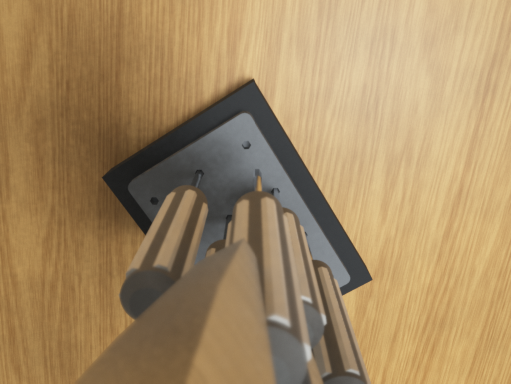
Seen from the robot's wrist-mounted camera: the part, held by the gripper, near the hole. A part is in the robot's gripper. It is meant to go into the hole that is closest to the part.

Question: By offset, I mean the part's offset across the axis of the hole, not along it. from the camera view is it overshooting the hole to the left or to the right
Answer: to the right

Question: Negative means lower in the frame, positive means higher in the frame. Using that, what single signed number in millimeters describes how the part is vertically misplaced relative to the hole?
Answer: -3.0 mm

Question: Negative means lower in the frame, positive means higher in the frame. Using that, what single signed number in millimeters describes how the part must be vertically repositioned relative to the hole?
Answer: +3.0 mm
